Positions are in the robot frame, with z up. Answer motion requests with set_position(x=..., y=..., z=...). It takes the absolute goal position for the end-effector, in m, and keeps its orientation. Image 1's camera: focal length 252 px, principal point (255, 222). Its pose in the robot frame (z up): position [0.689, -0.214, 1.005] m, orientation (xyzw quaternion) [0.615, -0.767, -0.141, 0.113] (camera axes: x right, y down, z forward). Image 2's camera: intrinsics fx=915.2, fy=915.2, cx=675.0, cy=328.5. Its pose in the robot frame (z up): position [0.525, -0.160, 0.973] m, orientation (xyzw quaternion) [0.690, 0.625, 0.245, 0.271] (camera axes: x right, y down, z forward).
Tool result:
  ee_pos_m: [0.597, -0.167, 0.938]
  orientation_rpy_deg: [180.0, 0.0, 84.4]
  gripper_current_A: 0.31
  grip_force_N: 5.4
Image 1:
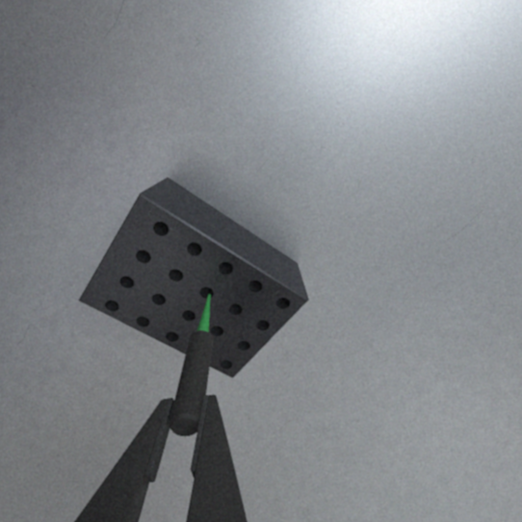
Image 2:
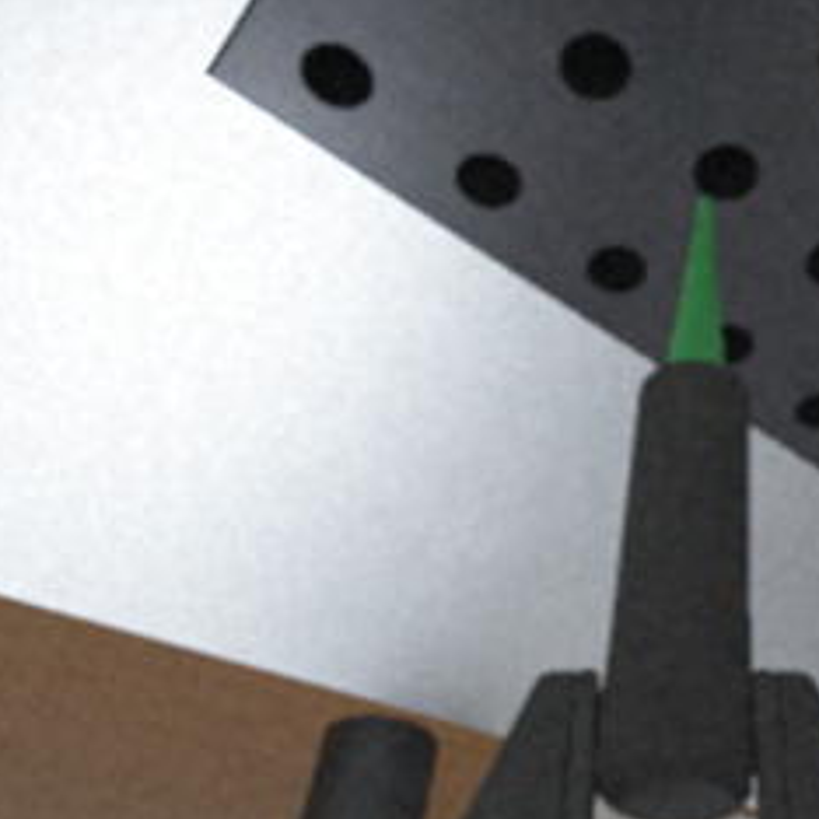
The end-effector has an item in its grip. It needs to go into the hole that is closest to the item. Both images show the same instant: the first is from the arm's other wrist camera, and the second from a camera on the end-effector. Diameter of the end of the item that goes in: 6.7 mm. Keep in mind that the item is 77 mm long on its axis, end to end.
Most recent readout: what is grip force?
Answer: 5.4 N

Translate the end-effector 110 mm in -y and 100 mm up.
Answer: set_position(x=0.597, y=-0.277, z=1.038)

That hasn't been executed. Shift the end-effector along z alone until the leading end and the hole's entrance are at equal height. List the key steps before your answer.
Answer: Now at [0.597, -0.167, 0.938]
Move by [0.000, 0.000, -0.005]
x: 0.597 + 0.000 = 0.597
y: -0.167 + 0.000 = -0.167
z: 0.938 - 0.005 = 0.933
Final answer: set_position(x=0.597, y=-0.167, z=0.933)
